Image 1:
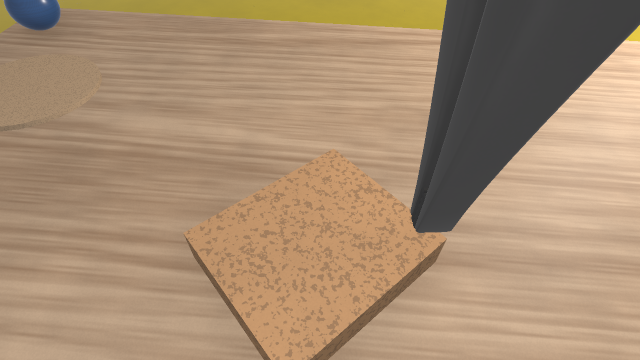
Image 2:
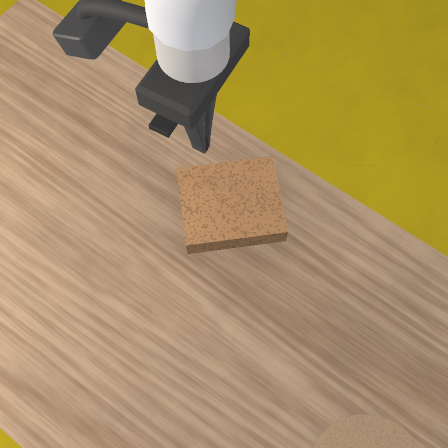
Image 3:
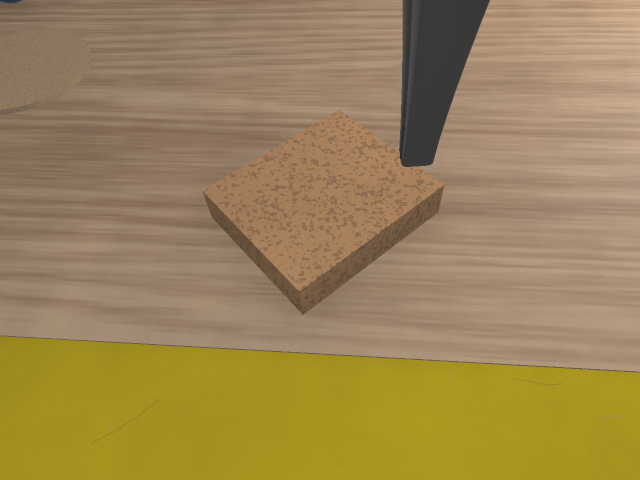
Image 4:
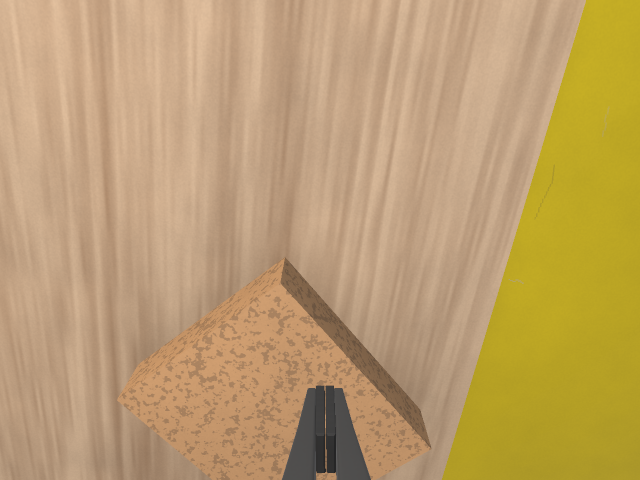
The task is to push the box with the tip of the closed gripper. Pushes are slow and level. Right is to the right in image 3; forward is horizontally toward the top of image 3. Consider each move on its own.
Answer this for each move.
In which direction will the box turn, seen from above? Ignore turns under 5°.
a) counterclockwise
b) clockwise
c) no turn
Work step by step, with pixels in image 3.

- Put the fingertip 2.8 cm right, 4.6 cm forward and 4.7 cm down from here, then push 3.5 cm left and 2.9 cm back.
Center of mass: [322, 201]
Path: [446, 160] to [389, 200]
Looking along the push, its line passes 2.3 cm left of the center of mass.
Pushing on the left turns it clockwise.
Answer: b

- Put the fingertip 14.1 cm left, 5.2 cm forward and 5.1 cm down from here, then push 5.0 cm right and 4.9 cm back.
Center of mass: [322, 201]
Path: [160, 167] to [233, 229]
Looking along the push, its line passes 4.3 cm right of the center of mass.
Pushing on the right turns it counterclockwise.
Answer: a
